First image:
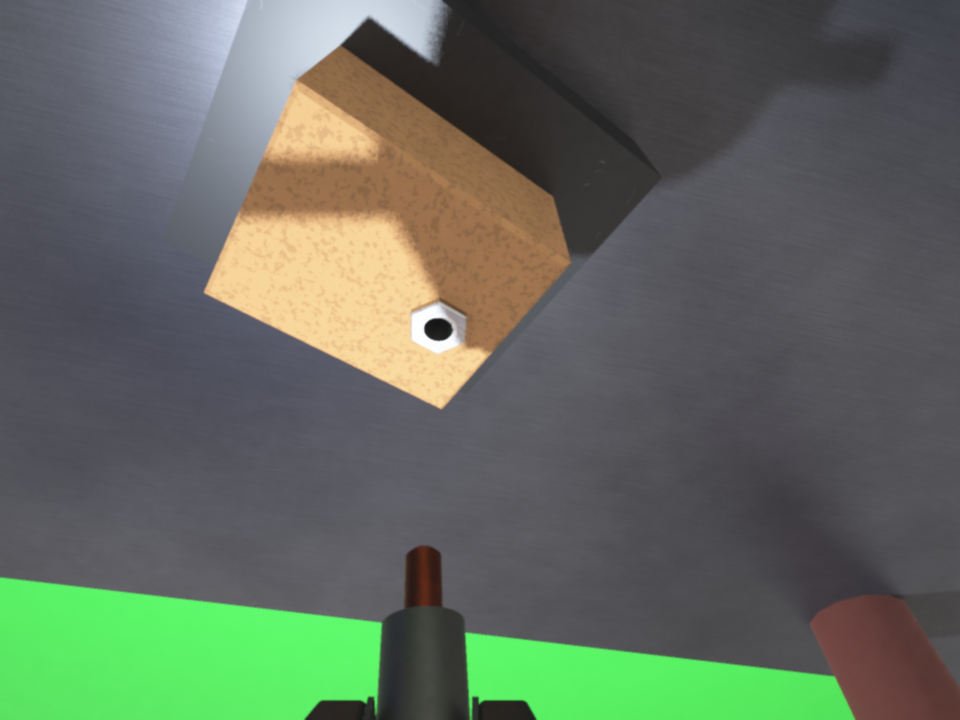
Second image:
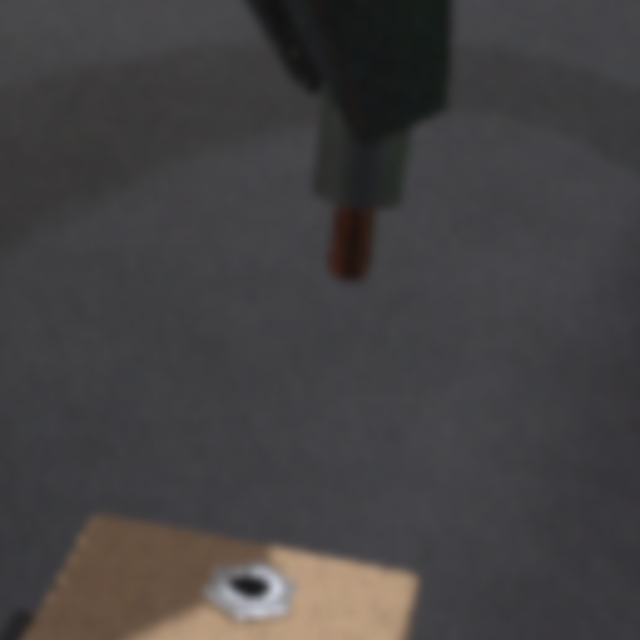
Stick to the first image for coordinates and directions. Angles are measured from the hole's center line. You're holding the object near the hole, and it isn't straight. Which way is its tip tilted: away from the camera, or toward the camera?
toward
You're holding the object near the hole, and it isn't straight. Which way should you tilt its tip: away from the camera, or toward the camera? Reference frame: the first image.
away
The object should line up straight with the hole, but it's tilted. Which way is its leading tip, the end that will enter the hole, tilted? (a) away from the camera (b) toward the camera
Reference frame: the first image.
b
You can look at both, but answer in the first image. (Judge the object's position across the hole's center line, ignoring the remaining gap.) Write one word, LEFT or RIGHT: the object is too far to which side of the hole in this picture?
RIGHT
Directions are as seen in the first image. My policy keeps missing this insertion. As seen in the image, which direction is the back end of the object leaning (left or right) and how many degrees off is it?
Right, 5 degrees
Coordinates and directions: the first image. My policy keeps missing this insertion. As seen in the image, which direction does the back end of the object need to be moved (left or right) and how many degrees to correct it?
Left, 5 degrees
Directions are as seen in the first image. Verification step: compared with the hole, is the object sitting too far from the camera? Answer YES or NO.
YES
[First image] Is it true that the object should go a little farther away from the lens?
No
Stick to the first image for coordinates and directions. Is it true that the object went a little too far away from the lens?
Yes
